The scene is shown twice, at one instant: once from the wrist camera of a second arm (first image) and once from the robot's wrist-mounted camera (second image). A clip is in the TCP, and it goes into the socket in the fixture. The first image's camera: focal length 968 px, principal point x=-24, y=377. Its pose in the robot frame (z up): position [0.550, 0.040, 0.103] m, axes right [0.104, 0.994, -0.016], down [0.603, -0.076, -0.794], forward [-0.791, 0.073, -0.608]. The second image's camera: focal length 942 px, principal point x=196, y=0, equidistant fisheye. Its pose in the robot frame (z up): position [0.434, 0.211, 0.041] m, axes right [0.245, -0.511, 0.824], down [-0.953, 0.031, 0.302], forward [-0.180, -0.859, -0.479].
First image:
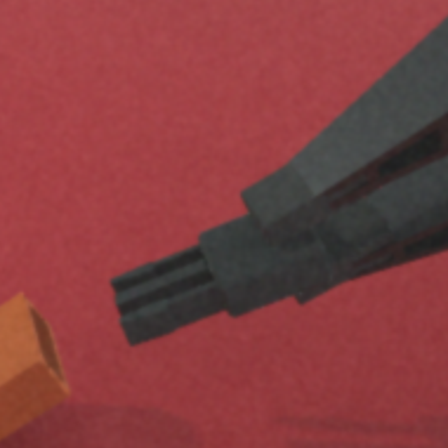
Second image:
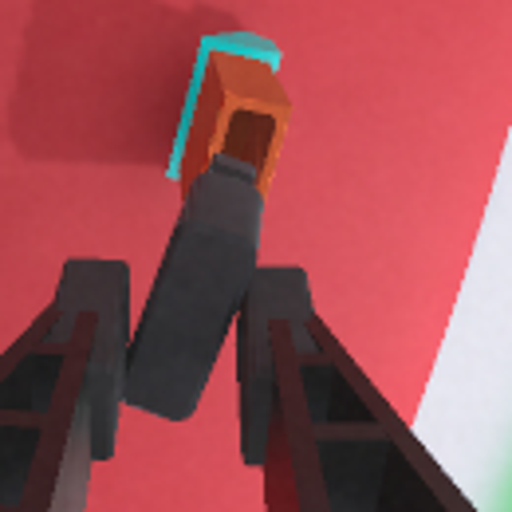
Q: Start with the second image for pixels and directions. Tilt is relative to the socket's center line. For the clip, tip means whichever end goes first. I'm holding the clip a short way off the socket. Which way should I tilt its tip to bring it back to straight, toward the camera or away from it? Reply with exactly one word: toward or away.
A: toward
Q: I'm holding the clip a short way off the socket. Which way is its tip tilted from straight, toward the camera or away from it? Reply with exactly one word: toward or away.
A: away
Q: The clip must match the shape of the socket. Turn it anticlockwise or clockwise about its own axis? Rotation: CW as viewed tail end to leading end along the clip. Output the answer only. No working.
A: anticlockwise
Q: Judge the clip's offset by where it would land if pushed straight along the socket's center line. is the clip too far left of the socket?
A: yes
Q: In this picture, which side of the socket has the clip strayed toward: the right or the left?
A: It has strayed toward the left.
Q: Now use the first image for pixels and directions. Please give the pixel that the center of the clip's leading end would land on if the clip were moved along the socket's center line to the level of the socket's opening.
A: x=58, y=352
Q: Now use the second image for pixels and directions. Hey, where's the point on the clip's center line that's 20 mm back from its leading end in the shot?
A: x=202, y=258
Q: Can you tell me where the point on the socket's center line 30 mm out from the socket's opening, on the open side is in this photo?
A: x=262, y=250
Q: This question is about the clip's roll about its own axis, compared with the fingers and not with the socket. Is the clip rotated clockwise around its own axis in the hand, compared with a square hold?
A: yes
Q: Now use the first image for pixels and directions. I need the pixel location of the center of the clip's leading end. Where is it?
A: x=119, y=312
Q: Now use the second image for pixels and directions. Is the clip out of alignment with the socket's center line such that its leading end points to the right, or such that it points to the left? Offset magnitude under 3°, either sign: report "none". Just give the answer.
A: right
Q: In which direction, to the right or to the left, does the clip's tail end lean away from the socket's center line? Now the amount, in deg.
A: 8° left
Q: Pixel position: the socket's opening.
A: x=239, y=171
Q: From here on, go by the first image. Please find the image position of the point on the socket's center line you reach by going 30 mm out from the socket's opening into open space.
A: x=162, y=265
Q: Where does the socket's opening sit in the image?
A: x=45, y=341
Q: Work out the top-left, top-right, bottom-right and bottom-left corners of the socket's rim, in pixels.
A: x=28, y=302, x=47, y=324, x=64, y=383, x=43, y=360
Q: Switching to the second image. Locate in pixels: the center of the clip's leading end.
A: x=214, y=213
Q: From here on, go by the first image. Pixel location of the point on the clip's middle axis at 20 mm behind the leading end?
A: x=207, y=277
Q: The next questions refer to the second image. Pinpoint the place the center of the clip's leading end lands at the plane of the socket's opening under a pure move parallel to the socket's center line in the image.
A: x=206, y=174
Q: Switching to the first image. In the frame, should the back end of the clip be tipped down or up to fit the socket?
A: up
